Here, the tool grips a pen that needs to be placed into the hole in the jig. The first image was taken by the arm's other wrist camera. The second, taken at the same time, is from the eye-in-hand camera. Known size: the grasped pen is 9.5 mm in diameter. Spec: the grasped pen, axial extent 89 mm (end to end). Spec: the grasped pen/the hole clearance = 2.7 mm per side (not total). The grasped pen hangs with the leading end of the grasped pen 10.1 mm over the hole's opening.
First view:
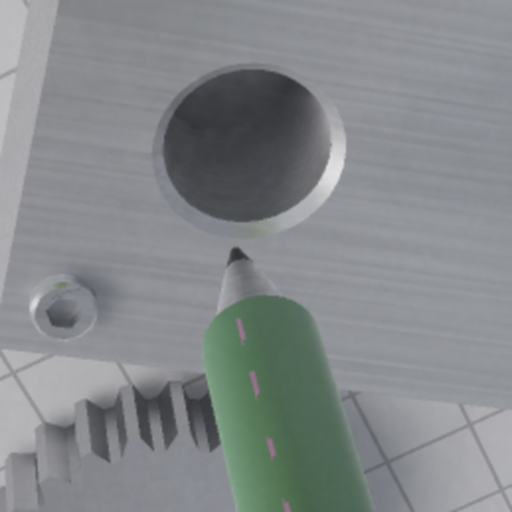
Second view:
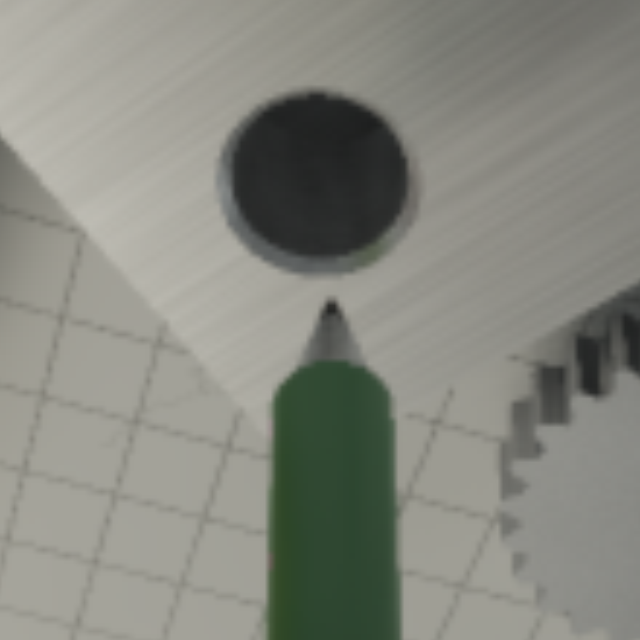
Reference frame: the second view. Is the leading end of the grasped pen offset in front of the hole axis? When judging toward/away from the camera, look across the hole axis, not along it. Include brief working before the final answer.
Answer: The second view: leading end at (331,303), hole at (319,186)
The first view: leading end at (235,251), hole at (249,152)
Let g be the gap along the axis, d the offset away from the second view's camera, and s the offset to the right in the second view
s ≈ 1.7 mm
In the second view it looks 8.9 mm out along the axis: 0.5 g + 0.86 d - 0.01 s = 8.9
In the first view it looks -3.4 mm across the axis (right is positive): -0.91 d + 0.41 s = -3.4
Solving: g = 10.1 mm, d = 4.5 mm
Final answer: no

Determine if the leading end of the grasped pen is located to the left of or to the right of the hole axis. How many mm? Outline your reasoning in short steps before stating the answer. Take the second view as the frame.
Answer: Leading end at (331,303), hole at (319,186)
Gap along the axis ≈ 10.1 mm
Pushed straight in, it lands at (335,235)
Its miss has a component of 19.9 px to the right
Scale that way ≈ 11.94 px/mm
Offset = 19.9 / 11.94 = 1.7 mm
Final answer: right, 1.7 mm

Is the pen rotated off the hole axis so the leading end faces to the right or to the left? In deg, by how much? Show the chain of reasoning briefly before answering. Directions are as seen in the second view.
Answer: Leading end at (331,303)
30 mm back along its center line: (333,544)
If it were straight, that would be at (317,540)
The difference has a component of 16.0 px to the right
At about 13.86 px/mm, that's 16.0 / 13.86 = 1.2 mm
Its tail end leans asin(1.2 / 30) = 2° that way, so its leading end points to the left
Final answer: left, 2°

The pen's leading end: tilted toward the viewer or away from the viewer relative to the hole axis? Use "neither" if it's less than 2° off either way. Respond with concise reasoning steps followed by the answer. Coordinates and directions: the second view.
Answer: Leading end at (331,303)
30 mm back along its center line: (333,544)
If it were straight, that would be at (317,540)
The difference has a component of 3.1 px away from the viewer
At about 10.88 px/mm, that's 3.1 / 10.88 = 0.3 mm
Its tail end leans asin(0.3 / 30) = 1° that way, so its leading end points toward the viewer
Final answer: neither

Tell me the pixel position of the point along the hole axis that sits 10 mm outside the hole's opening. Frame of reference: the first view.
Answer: (264,206)

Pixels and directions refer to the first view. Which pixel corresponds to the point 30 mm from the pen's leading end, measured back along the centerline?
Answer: (293,465)

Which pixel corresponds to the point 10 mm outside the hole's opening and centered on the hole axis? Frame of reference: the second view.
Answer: (314,252)

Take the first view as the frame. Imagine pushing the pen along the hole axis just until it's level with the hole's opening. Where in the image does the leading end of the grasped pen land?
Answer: (221,195)
